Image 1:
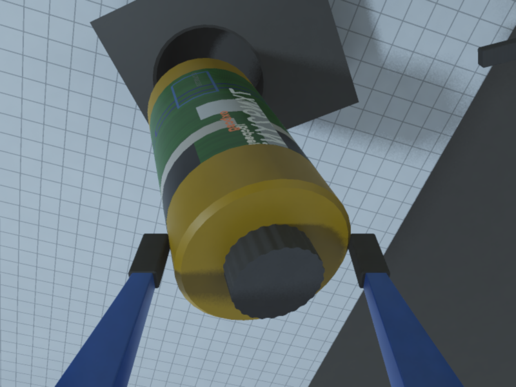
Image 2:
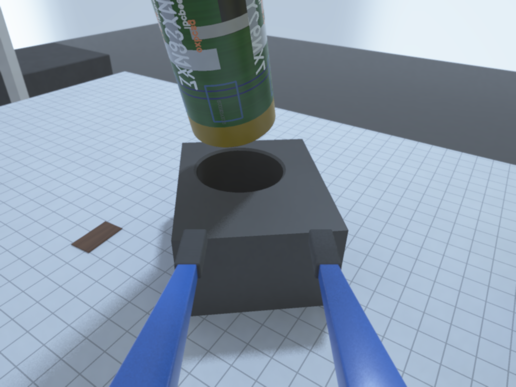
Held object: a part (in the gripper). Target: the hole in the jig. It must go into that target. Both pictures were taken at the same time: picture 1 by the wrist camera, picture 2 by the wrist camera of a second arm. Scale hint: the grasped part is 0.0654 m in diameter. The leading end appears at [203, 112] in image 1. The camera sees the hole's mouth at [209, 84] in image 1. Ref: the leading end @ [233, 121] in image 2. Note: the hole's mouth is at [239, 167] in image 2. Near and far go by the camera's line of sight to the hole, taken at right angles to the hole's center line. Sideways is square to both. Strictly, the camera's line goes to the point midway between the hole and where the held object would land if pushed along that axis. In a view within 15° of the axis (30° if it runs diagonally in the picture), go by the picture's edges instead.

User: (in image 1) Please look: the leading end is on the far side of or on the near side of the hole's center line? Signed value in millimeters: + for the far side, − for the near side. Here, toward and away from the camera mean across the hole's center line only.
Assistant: 4

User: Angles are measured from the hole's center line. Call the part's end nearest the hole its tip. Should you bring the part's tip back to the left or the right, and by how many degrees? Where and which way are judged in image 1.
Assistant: The right, 16°

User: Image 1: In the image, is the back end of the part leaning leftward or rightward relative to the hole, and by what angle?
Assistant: Rightward, 16°
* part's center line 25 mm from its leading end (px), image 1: [211, 130]
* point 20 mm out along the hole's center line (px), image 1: [206, 93]
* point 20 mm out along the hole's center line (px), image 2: [239, 146]
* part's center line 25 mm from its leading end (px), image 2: [228, 93]
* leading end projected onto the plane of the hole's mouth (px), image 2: [234, 167]
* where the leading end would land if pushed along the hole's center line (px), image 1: [210, 91]

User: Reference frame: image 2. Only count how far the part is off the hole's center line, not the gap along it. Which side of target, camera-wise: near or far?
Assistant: Far.

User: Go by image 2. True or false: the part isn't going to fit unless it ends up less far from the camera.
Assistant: True
